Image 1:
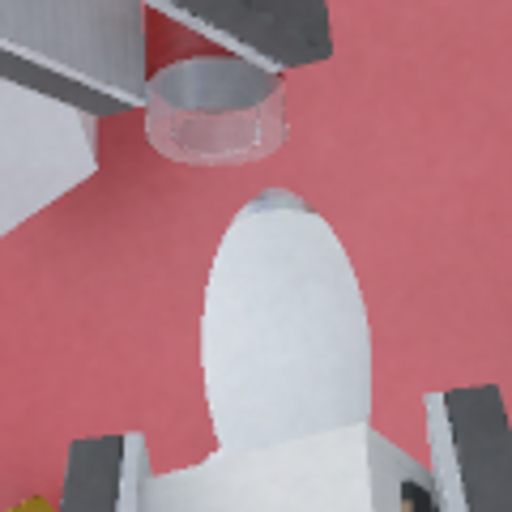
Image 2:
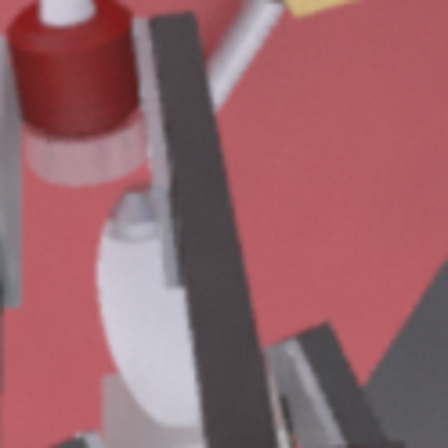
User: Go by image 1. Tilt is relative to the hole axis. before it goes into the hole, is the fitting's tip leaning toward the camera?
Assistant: no

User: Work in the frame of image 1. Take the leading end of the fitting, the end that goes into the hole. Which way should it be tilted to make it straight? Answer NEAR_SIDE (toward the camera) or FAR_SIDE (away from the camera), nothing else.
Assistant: NEAR_SIDE

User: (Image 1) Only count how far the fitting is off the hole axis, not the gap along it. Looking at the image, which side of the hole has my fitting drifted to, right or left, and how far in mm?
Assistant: Right, 7.4 mm

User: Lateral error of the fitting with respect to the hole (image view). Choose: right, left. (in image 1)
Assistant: Right

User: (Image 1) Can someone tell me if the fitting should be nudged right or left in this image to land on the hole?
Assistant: It should be nudged left.
